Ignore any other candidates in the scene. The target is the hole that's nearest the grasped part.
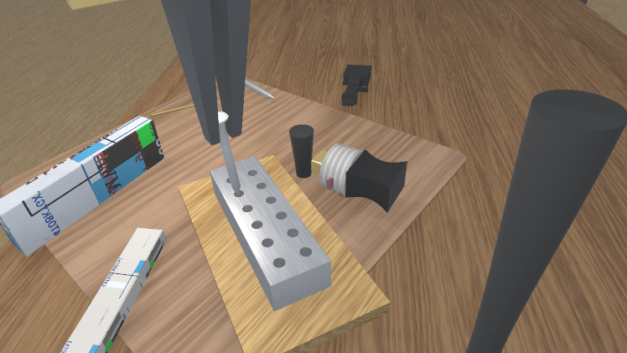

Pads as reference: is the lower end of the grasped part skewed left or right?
Right

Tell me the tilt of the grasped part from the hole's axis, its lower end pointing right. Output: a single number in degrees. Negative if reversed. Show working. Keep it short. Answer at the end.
Lower end at (238, 196)
50 mm back along its center line: (221, 131)
If it were straight, that would be at (226, 130)
The difference has a component of 5.5 px left
At about 1.75 px/mm, that's 5.5 / 1.75 = 3.1 mm
Its top leans asin(3.1 / 50) = 4° that way, so its lower end points right
Answer: 4
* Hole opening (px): (239, 193)
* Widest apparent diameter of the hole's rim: 10 px
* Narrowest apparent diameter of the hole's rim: 7 px
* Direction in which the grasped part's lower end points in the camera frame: [0.16, 0.80, 0.58]

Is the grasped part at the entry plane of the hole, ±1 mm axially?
Yes
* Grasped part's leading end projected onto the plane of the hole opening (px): (238, 196)
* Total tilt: 4°
